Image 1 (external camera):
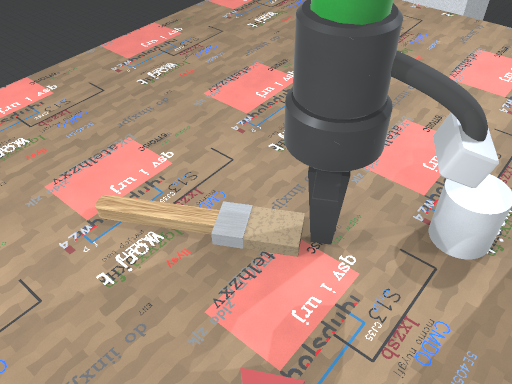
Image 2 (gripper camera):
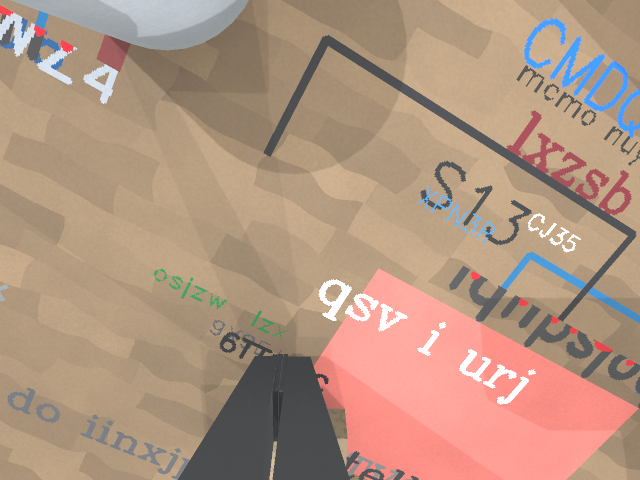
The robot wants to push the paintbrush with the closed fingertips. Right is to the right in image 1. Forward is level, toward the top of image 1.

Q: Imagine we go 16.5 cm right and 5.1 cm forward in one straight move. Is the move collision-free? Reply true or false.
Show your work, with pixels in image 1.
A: Path of the gripper's tip: (321, 237) to (500, 191)
Height above the table: 0.6 cm to 0.6 cm
After 8.8 cm, a finger hits the plastic cylinder at (445, 187).
Answer: false
